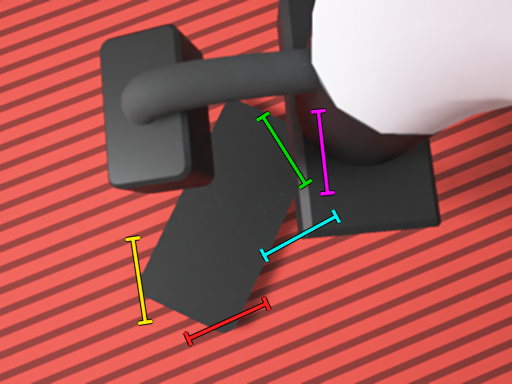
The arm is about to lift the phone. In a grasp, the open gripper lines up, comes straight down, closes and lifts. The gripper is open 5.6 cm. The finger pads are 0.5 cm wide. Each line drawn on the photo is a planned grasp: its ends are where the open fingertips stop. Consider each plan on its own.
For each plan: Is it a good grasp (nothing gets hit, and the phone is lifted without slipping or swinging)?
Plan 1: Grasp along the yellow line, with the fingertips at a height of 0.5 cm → No
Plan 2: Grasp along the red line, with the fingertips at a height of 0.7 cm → No
